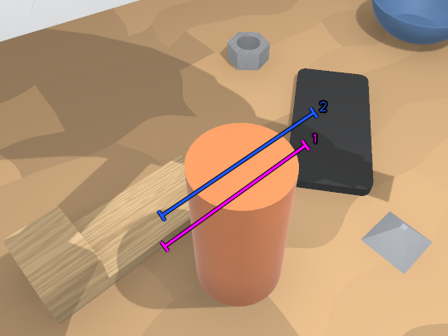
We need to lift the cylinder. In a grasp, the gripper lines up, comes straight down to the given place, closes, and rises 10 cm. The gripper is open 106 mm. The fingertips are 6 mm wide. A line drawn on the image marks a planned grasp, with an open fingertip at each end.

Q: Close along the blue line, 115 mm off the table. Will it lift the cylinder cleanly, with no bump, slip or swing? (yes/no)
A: no
